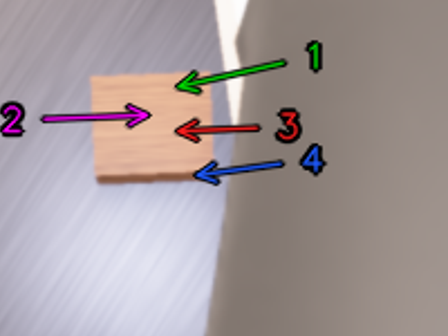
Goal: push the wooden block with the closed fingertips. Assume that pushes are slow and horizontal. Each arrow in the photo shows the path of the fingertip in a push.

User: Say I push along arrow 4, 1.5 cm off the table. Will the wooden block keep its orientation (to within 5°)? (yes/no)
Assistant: no
